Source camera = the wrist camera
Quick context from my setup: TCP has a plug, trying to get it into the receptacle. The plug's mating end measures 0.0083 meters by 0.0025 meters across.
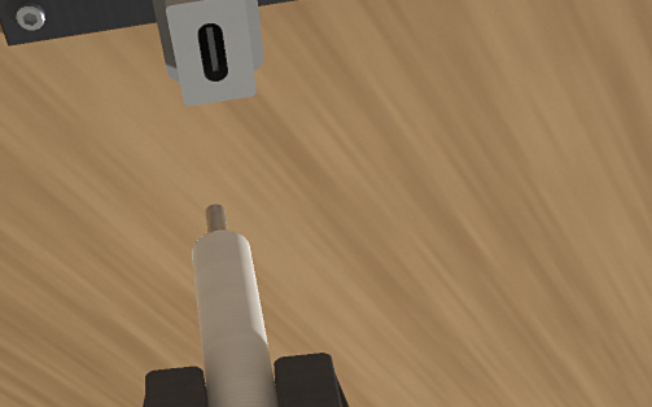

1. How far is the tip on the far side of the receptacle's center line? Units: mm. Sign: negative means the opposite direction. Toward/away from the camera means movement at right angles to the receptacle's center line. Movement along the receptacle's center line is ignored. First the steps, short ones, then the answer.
Tip at [216, 225], receptacle at [213, 53]
Gap along the axis ≈ 11.7 mm
Pushed straight in, it lands at [209, 166]
Its miss has a component of 111.5 px farther from the camera
Scale that way ≈ 5.87 px/mm
Offset = 111.5 / 5.87 = 19.0 mm
Answer: 19.0
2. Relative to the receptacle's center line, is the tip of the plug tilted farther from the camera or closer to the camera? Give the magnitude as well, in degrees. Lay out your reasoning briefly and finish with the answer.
If it were straight, the plug would be seen about 46° from end-on
It's seen about 47° from end-on
Its tail end leans 47 - 46 = 1° farther from the camera, so its tip points closer to the camera
Answer: 1° closer
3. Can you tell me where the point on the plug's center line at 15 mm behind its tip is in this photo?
[230, 317]
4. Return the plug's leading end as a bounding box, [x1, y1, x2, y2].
[205, 202, 227, 246]
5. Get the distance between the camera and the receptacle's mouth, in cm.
10.4 cm
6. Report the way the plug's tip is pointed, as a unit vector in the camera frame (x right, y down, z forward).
[-0.10, -0.65, 0.75]
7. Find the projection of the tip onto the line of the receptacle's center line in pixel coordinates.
[221, 108]
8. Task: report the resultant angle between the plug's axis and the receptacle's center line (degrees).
2
